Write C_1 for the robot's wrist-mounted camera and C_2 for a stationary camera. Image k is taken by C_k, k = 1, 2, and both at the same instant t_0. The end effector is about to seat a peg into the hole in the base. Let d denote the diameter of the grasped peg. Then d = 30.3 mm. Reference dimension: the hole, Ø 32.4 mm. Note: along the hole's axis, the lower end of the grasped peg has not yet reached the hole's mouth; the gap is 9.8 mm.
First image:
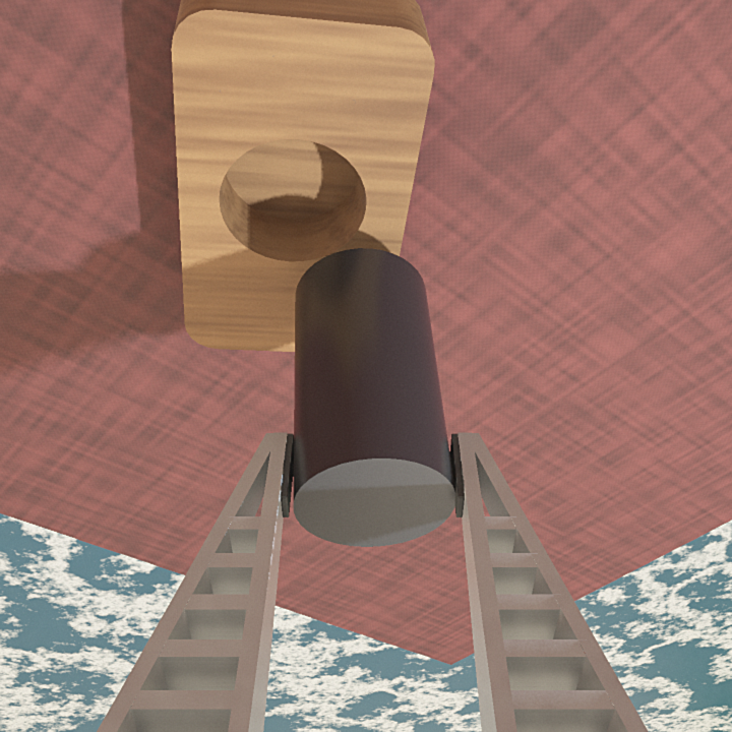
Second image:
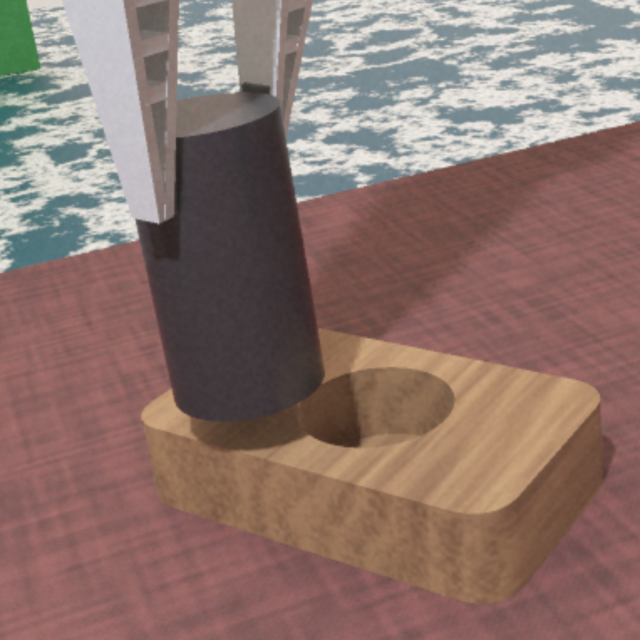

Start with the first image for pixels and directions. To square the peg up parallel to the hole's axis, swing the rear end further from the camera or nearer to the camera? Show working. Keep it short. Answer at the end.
If it were straight, the peg would be seen about 42° from end-on
It's seen about 44° from end-on
Its rear end leans 44 - 42 = 2° further from the camera, so its tip points nearer to the camera
So: Nearer
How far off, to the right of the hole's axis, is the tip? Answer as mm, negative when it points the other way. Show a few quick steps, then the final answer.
Tip at [360, 298], hole at [293, 204]
Gap along the axis ≈ 9.8 mm
Pushed straight in, it lands at [358, 271]
Its miss has a component of 61.1 px to the right
Scale that way ≈ 4.35 px/mm
Offset = 61.1 / 4.35 = 14.0 mm
So: 14.0
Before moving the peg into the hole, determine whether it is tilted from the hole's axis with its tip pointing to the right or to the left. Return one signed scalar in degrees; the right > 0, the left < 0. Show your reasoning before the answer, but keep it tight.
Tip at [360, 298]
50 mm back along its center line: [373, 480]
If it were straight, that would be at [377, 475]
The difference has a component of 3.8 px to the left
At about 5.28 px/mm, that's 3.8 / 5.28 = 0.7 mm
Its rear end leans asin(0.7 / 50) = 1° that way, so its tip points to the right
So: 1
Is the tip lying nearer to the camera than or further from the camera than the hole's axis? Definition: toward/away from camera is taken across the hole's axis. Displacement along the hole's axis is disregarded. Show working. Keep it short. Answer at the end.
The first image: tip at [360, 298], hole at [293, 204]
The second image: tip at [249, 383], hole at [375, 405]
Let g be the gap along the axis, d the offset away from the first image's camera, and s the offset to the right in the first image
s ≈ 14.0 mm
In the first image it looks 21.2 mm out along the axis: 0.57 g + 0.82 d - 0.05 s = 21.2
In the second image it looks 7.4 mm out along the axis: 0.87 g + 0.24 d - 0.43 s = 7.4
Solving: g = 10.0 mm, d = 19.8 mm
So: Further
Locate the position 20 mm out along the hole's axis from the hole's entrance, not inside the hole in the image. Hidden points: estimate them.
[293, 261]
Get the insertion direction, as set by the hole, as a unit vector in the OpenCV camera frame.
[-0.07, -0.71, 0.70]
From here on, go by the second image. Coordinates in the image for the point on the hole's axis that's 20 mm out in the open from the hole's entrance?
[365, 317]
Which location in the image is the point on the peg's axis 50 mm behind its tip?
[203, 143]
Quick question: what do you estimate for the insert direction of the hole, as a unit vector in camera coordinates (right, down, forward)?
[0.10, 0.92, 0.38]
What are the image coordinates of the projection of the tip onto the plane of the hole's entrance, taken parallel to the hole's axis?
[256, 426]
